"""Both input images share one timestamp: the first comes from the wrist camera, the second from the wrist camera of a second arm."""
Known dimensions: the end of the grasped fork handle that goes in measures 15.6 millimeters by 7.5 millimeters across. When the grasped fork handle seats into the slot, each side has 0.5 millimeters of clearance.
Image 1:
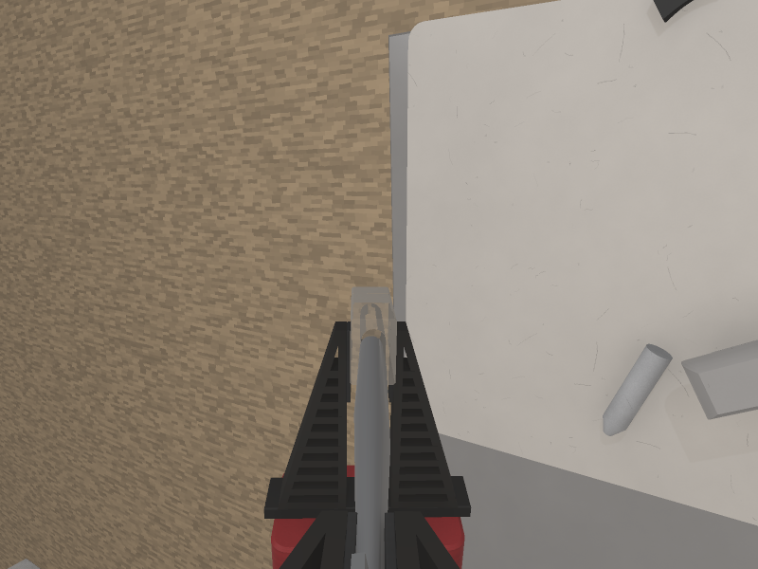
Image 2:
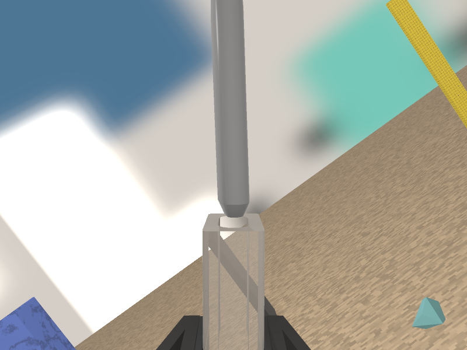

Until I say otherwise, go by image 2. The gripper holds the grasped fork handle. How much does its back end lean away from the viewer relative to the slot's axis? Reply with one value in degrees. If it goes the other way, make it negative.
0
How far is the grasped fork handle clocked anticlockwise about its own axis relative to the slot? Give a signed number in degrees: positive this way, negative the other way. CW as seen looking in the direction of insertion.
11
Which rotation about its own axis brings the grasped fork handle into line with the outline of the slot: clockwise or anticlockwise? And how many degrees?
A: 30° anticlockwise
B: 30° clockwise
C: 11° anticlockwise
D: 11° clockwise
D
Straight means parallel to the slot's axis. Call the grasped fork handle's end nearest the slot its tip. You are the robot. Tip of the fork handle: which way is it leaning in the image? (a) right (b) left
a
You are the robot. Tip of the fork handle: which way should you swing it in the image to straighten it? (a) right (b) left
b
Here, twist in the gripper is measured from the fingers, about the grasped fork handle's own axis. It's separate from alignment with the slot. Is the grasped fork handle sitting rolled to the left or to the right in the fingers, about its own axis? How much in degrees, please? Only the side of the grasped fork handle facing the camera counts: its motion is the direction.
11° right
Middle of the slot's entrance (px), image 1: (373, 352)
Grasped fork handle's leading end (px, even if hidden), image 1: (373, 354)
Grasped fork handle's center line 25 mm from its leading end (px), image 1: (373, 382)
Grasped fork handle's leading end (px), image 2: (233, 214)
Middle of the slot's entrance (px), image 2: (233, 221)
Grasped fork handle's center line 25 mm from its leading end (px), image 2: (230, 125)
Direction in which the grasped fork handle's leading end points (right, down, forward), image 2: [0.04, 1.00, 0.08]
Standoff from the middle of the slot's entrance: 1.9 mm
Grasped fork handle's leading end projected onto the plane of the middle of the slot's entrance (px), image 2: (233, 221)
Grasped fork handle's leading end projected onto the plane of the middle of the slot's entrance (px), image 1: (373, 352)
